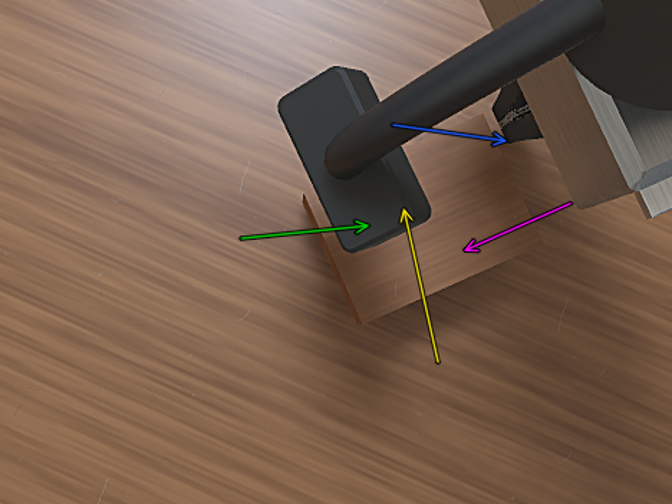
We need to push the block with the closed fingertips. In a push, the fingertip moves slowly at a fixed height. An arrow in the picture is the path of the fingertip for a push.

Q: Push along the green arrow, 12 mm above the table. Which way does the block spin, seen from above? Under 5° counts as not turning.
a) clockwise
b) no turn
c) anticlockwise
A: b
